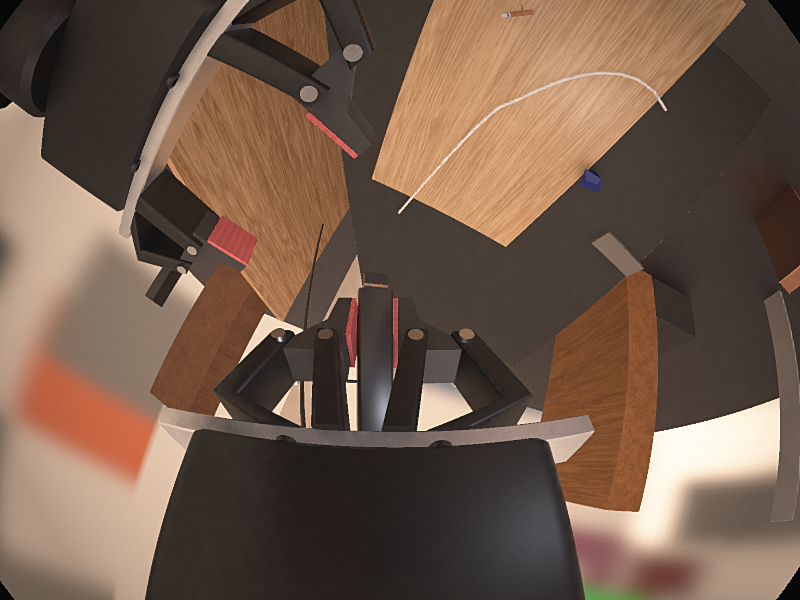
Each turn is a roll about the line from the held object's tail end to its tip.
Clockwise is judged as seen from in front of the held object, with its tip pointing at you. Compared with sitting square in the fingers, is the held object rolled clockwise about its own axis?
no
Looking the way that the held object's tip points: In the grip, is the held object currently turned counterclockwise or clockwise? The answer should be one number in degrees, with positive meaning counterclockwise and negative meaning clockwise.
-17
